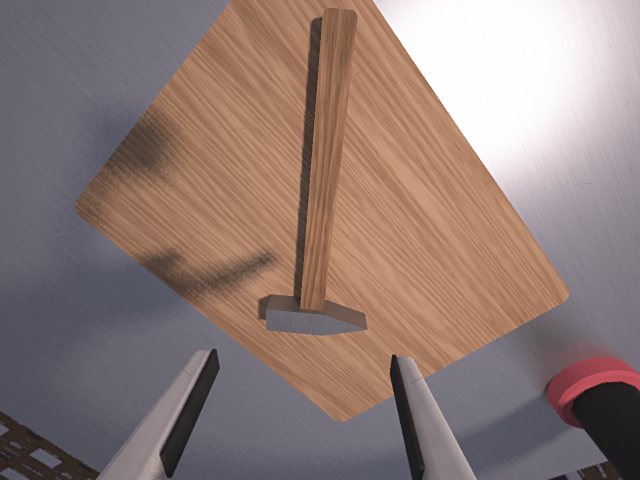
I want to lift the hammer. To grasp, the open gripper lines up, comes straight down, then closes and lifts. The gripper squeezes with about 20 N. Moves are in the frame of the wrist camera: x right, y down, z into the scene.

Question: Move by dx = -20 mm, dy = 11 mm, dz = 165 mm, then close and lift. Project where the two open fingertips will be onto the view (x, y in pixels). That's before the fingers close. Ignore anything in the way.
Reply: [256, 300] and [328, 302]

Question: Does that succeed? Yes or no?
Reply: Yes
